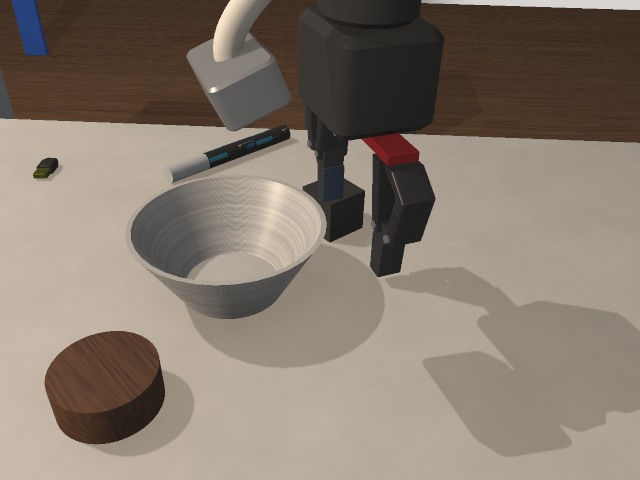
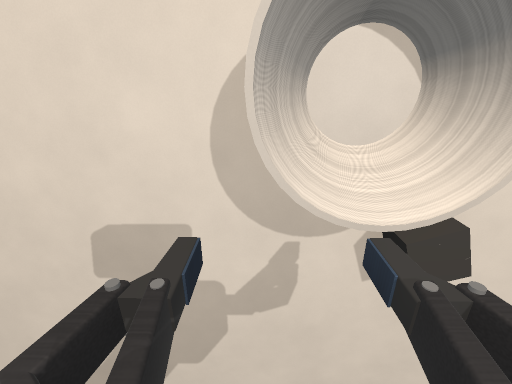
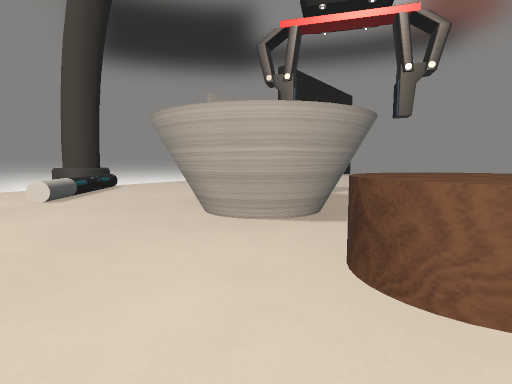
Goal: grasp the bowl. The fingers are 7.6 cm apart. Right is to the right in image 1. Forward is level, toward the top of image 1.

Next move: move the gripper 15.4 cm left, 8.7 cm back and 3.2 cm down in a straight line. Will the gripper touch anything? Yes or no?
Yes
